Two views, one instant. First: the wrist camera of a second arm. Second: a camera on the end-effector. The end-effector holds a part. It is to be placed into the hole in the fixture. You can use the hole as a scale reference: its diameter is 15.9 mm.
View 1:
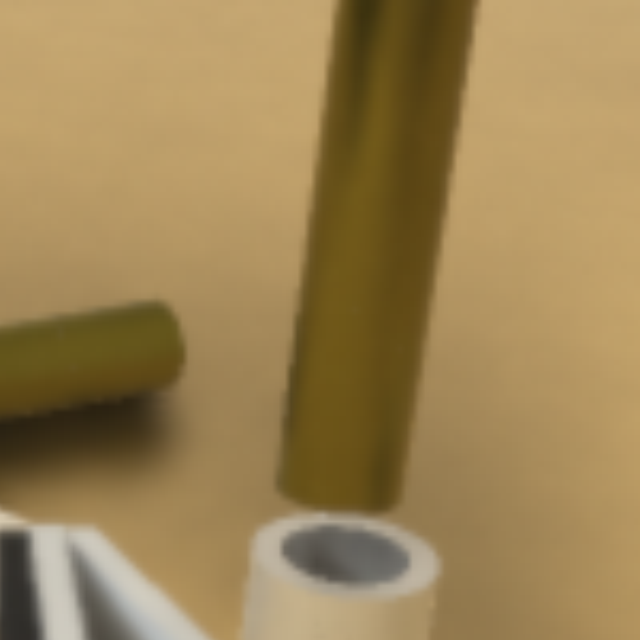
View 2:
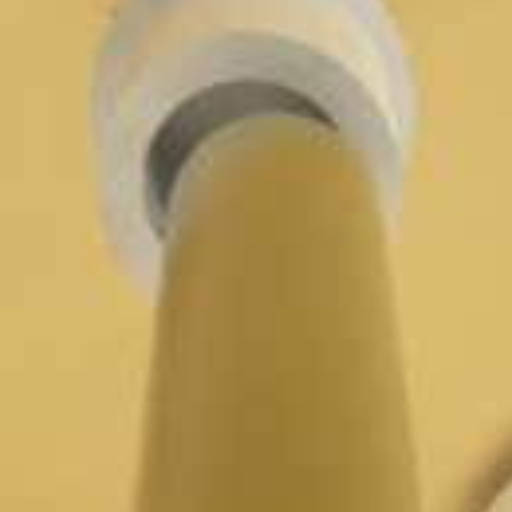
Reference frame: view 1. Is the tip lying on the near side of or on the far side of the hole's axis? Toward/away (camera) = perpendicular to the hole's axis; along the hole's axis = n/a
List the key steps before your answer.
View 1: tip at (339, 487), hole at (345, 554)
View 2: tip at (276, 220), hole at (248, 185)
Let g be the gap along the axis, d the offset away from view 1's camera, and s the offset to the right in view 1
s ≈ -1.9 mm
In view 1 it looks 7.9 mm out along the axis: 0.9 g + 0.44 d = 7.9
In view 2 it looks 2.3 mm out along the axis: 0.24 g + 0.84 d - 0.49 s = 2.3
Solving: g = 9.3 mm, d = -1.0 mm
So: near side
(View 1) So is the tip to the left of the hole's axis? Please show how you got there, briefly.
Tip at (339, 487), hole at (345, 554)
Gap along the axis ≈ 9.3 mm
Pushed straight in, it lands at (329, 556)
Its miss has a component of 15.4 px left
Scale that way ≈ 8.27 px/mm
Offset = 15.4 / 8.27 = 1.9 mm
So: yes
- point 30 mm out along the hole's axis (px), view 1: (377, 328)
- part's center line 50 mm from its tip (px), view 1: (394, 86)
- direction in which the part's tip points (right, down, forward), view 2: [0.00, -0.39, 0.92]
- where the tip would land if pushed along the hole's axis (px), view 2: (276, 188)
